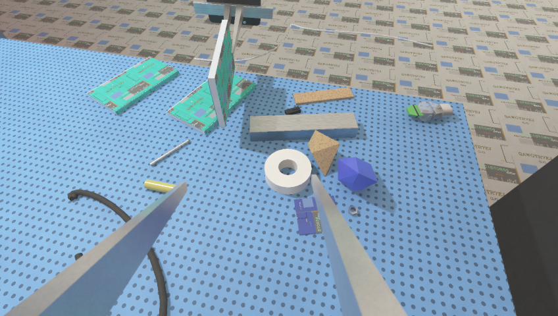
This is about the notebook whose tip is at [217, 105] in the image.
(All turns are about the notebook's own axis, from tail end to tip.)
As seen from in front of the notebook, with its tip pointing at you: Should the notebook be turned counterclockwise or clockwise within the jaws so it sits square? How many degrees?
clockwise, 4°
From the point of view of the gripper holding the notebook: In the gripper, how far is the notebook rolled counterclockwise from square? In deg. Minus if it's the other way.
-4
